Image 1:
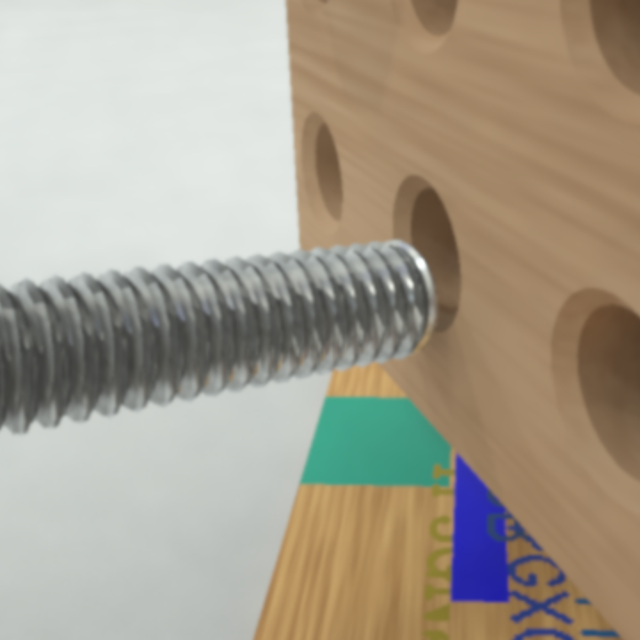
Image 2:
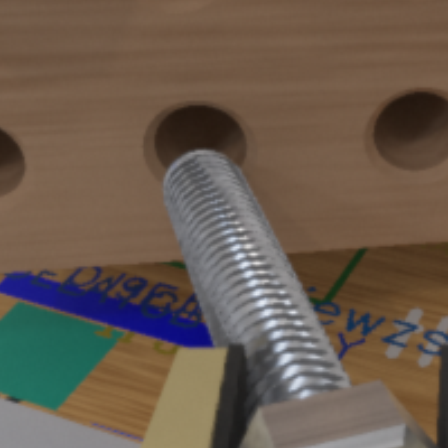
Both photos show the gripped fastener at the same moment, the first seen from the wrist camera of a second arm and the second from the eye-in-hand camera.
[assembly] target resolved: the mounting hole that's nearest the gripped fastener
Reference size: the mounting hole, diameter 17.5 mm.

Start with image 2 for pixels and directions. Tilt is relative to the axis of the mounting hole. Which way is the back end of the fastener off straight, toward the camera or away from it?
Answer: Toward the camera, by 11°.
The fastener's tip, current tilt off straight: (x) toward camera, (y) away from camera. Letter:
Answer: y
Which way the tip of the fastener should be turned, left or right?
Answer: It should be turned to the right.
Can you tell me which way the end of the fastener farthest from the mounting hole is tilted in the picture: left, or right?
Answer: Right
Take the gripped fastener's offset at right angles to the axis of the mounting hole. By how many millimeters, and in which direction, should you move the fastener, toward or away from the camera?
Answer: 6.0 mm toward the camera
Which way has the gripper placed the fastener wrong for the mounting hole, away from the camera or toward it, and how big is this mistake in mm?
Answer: Away from the camera, 6.0 mm.
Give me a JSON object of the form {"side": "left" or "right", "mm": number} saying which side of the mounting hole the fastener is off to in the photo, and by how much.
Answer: {"side": "right", "mm": 0.7}
